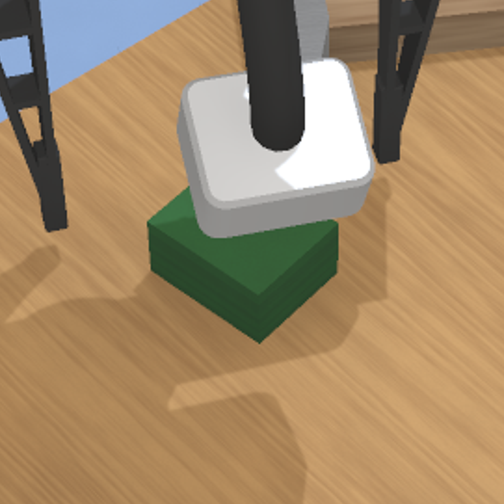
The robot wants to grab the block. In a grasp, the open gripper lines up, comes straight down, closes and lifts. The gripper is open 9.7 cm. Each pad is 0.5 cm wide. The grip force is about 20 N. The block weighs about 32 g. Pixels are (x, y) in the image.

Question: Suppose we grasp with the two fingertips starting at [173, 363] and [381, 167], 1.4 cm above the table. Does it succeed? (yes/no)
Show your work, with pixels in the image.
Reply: Way in: clear.
The fingers overlap it by 0.8 cm from their tips.
Width at the pads: 3.5 cm
Once gripped, the pads press on it head-on.
Weight: about 32 g
Center of mass: [243, 247], 1.4 cm horizontally from the middle of where it's gripped
The pads can hold that.
Answer: yes
